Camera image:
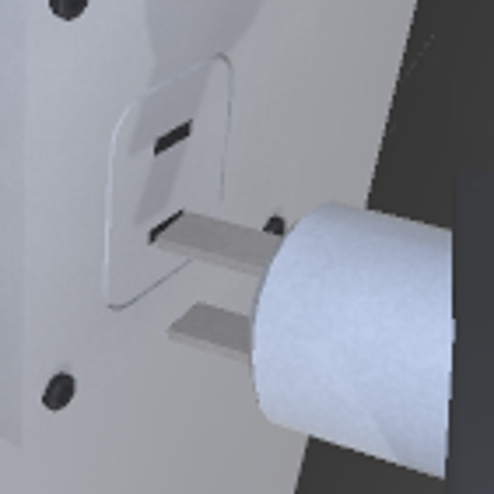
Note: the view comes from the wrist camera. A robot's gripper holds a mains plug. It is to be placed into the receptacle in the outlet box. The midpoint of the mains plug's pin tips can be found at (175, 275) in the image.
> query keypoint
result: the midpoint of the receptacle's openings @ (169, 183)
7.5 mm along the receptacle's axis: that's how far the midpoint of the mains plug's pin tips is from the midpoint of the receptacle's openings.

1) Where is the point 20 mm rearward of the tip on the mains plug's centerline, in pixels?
(325, 318)
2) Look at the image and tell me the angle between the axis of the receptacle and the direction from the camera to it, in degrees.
61
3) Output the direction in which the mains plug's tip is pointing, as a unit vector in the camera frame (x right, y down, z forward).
[-0.90, -0.24, 0.36]
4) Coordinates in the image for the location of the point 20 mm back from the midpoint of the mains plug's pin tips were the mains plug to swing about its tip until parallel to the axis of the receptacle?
(321, 345)
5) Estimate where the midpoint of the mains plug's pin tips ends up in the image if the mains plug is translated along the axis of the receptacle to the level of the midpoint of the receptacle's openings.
(123, 250)
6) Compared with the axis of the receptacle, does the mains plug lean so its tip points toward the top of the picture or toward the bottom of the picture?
down
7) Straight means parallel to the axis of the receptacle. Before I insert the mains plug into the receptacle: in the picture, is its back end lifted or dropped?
Lifted
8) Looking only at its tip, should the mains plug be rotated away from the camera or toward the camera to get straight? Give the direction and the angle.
Toward the camera, 5°
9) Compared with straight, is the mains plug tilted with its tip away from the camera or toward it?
It's tilted with its tip away from the camera.
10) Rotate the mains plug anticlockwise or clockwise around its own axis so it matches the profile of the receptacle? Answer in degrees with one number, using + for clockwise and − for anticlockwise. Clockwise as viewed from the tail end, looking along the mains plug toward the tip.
+4
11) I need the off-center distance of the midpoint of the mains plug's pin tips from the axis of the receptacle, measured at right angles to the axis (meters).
0.0100
